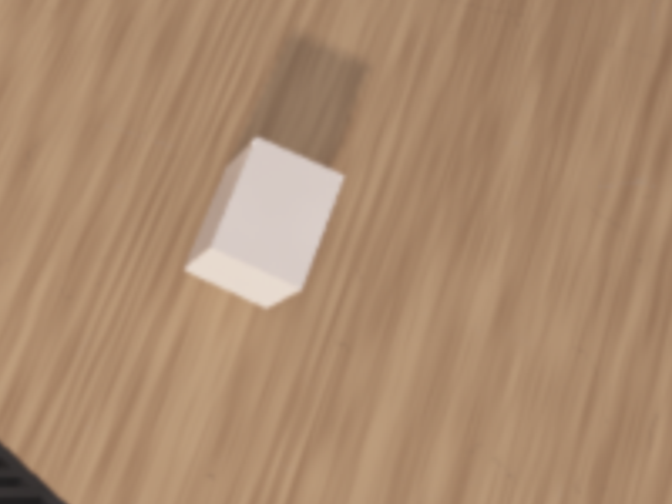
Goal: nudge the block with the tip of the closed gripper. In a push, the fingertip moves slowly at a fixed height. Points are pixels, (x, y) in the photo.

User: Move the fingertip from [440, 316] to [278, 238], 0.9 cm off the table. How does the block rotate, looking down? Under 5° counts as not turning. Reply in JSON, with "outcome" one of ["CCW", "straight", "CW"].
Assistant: {"outcome": "straight"}
